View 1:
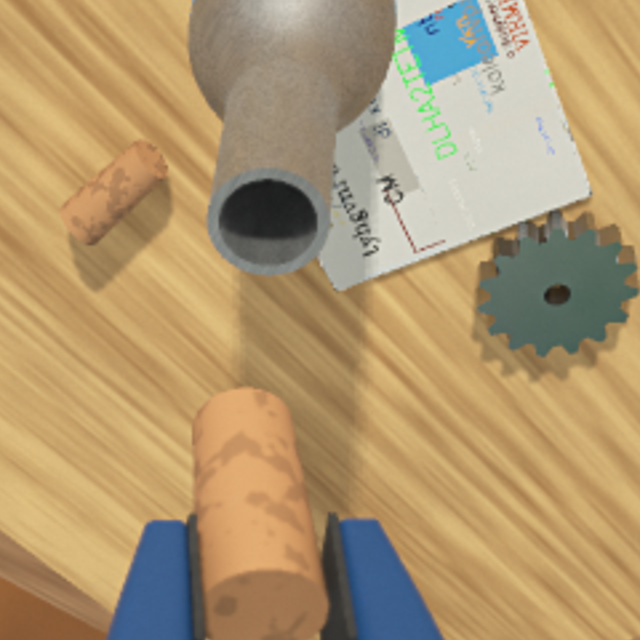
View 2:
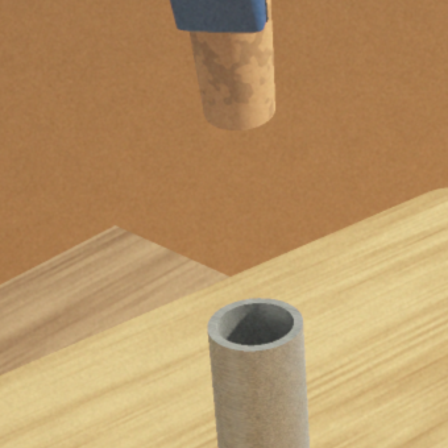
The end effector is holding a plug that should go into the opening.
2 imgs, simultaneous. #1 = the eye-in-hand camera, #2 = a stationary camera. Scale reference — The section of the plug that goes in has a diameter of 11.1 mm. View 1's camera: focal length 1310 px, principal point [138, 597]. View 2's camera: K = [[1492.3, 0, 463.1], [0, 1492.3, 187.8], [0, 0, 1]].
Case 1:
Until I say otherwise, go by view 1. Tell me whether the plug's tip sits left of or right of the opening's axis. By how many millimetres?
0 mm
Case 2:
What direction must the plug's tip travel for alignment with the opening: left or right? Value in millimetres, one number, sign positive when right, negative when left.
0
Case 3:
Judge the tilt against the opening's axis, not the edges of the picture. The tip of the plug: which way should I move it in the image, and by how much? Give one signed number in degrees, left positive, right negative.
-9°
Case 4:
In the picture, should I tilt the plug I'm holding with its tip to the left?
No
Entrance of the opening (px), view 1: [267, 223]
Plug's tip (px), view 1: [242, 426]
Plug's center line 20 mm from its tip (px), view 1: [258, 574]
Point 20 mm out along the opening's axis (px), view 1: [255, 327]
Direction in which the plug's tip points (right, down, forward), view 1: [-0.02, -0.76, 0.65]
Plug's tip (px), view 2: [239, 110]
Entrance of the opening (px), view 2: [255, 323]
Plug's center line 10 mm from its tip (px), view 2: [233, 50]
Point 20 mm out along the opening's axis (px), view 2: [247, 209]
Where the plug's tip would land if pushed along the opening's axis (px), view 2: [254, 323]
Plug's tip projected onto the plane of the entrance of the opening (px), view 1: [267, 224]
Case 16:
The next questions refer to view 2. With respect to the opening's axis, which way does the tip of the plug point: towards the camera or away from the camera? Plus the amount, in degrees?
Away, 9 degrees
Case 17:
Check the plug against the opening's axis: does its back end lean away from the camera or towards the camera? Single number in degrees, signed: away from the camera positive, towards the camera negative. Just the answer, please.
-9
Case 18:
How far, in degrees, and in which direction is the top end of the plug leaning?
2° to the left
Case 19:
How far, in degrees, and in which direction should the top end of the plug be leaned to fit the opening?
2° to the right
